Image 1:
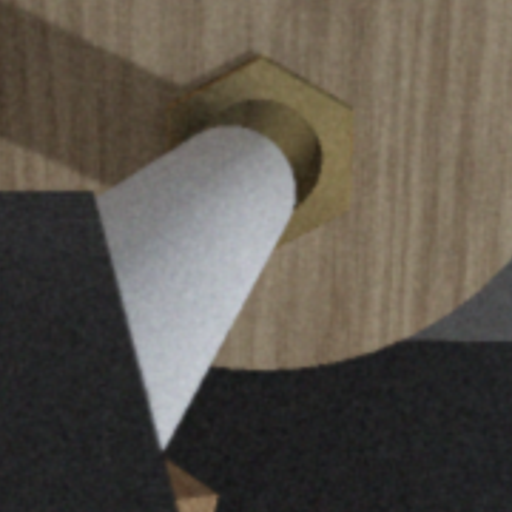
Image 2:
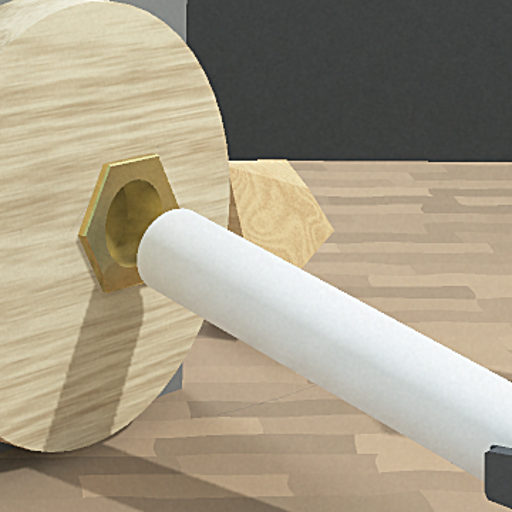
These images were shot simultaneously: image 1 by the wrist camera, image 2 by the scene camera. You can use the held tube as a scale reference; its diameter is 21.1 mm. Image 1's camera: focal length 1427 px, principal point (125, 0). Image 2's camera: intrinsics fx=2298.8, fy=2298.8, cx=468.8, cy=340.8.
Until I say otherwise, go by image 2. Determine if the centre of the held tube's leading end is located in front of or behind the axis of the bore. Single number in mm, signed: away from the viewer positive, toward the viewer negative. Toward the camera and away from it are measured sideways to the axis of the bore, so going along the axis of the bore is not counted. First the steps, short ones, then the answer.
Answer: Image 2: tip at (172, 249), bore at (134, 223)
Image 1: tip at (230, 190), bore at (258, 159)
Let g be the gap along the axis, d the offset away from image 2's camera, and s the offset downward in image 2
s ≈ 4.5 mm
In image 2 it looks 10.1 mm out along the axis: 0.78 g + 0.63 d = 10.1
In image 1 it looks 4.3 mm out along the axis: 0.33 g + 0.85 d - 0.41 s = 4.3
Solving: g = 10.4 mm, d = 3.2 mm
Answer: +3.2
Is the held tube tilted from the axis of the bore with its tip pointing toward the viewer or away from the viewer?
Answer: Away
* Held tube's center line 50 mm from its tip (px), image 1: (183, 240)
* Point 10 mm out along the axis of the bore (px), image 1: (261, 180)
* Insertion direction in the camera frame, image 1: [0.04, -0.22, 0.97]
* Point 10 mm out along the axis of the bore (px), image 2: (166, 229)
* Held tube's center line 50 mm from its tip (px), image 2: (306, 324)
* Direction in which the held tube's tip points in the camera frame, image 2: [-0.69, -0.37, 0.62]
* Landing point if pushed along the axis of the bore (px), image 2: (138, 243)
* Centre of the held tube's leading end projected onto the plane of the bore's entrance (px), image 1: (228, 168)
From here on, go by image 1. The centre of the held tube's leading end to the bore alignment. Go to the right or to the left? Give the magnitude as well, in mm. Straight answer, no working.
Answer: Right, 5.3 mm
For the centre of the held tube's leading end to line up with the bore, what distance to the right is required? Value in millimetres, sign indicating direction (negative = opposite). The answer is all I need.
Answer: +5.3
